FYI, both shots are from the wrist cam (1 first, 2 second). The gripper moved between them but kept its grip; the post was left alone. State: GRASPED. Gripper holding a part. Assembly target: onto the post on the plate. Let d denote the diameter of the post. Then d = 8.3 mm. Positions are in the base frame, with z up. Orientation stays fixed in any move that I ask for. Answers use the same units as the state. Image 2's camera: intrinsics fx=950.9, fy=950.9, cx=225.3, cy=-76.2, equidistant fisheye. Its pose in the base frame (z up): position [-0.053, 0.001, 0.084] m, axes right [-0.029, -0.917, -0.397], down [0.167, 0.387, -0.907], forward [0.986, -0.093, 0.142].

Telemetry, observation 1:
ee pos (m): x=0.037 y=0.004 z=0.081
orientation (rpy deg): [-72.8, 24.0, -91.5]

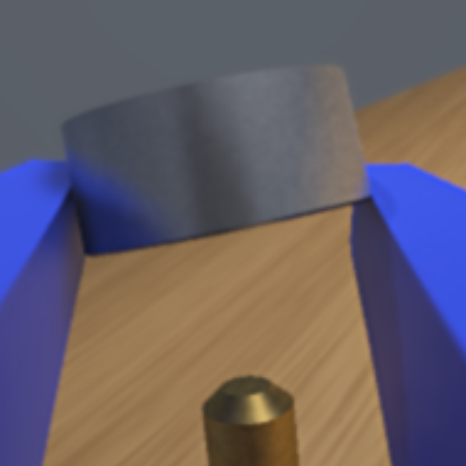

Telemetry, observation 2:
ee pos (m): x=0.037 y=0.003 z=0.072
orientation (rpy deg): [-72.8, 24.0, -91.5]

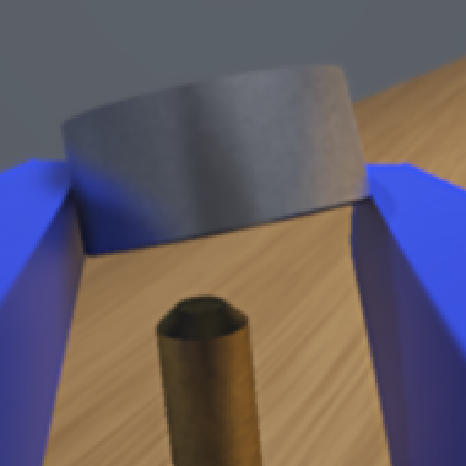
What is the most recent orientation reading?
[-72.8, 24.0, -91.5]

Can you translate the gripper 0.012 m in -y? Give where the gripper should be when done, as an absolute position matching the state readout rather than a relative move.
x=0.037 y=-0.009 z=0.072

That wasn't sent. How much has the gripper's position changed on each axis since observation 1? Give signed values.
x=0.000 y=-0.001 z=-0.009
